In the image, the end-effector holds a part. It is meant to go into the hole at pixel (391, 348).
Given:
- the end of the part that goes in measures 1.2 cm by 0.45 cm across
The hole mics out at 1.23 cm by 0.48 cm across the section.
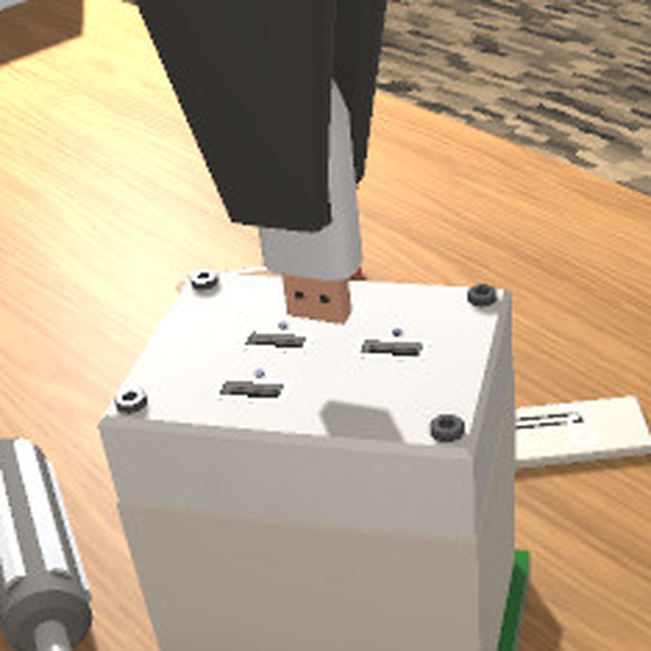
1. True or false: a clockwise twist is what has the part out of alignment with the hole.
True

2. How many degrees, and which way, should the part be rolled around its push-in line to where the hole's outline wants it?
8° counterclockwise.

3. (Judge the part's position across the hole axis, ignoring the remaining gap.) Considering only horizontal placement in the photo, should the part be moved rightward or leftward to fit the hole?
It should be moved rightward.
